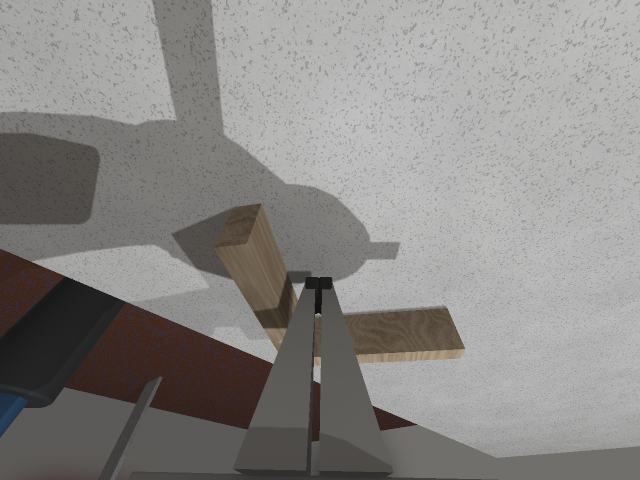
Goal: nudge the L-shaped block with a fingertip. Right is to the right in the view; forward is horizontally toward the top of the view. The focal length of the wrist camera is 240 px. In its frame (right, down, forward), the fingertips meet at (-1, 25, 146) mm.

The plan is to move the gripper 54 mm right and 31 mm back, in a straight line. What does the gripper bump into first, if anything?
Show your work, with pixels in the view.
Path of the gripper's tip: (319, 281) to (397, 311)
Height above the table: 10 mm to 10 mm
Nothing is in the way.
Answer: Nothing

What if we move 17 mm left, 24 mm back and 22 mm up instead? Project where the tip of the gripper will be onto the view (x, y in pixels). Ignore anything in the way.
(291, 335)
